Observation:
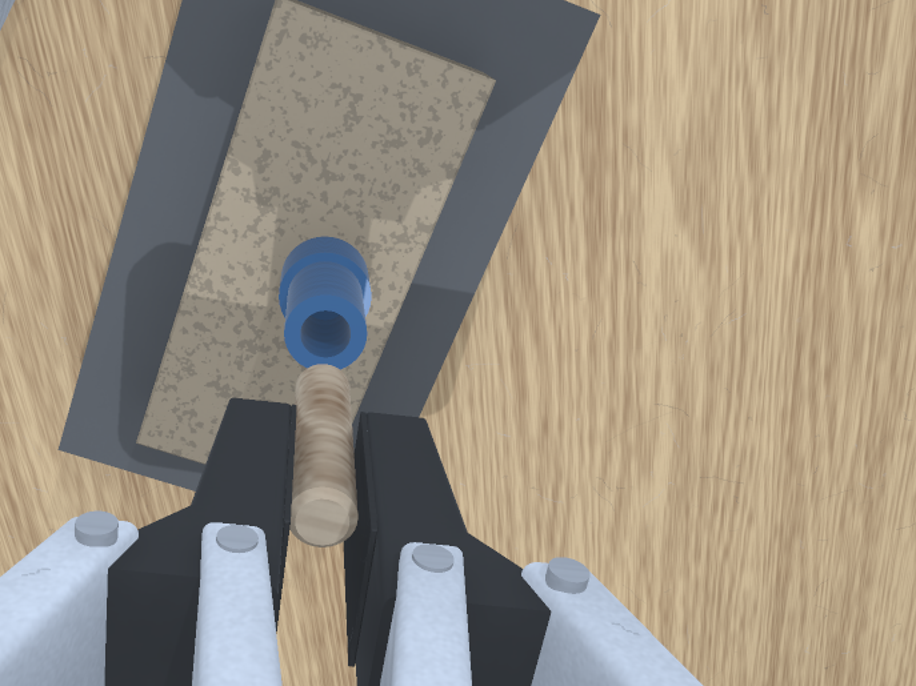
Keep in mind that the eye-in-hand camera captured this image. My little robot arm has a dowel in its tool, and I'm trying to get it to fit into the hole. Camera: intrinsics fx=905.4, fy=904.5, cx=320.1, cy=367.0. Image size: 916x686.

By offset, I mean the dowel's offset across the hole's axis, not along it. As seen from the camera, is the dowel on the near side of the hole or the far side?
far

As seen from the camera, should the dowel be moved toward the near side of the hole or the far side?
near

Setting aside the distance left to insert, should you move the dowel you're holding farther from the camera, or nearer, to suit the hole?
Nearer

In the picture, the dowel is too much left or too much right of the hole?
Too much left

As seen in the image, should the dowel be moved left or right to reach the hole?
Right
